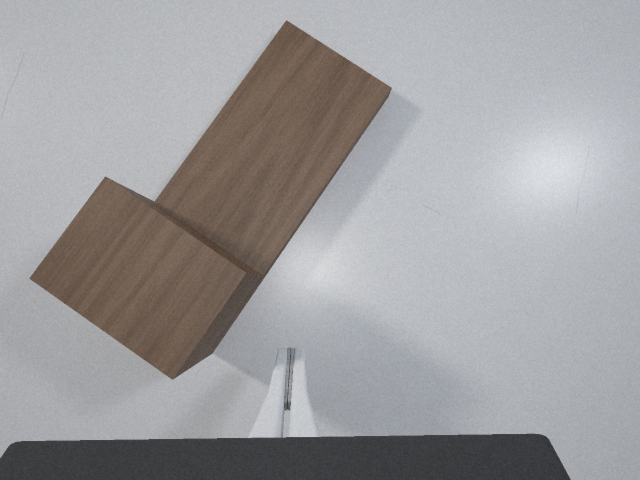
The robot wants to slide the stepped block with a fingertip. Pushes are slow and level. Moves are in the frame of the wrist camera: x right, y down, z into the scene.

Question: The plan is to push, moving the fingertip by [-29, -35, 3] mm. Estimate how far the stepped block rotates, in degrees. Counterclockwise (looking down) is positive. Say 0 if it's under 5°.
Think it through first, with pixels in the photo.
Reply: The push goes from [291, 351] to [216, 258].
In the photo, it goes mostly up.
The center of mass is at [202, 233]. Projected to the push's height, it's at [196, 230].
The push's line passes through the center of mass.
Pushing up, through the center of mass, slides it with almost no turn.
Answer: 0
